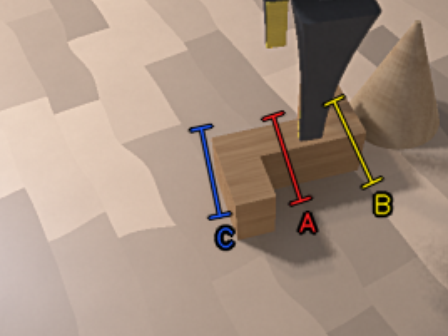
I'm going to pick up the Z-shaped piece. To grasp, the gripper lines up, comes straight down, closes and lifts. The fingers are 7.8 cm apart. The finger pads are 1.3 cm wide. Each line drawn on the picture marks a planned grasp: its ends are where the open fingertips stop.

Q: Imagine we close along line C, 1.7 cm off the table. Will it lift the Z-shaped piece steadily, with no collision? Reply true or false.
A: false
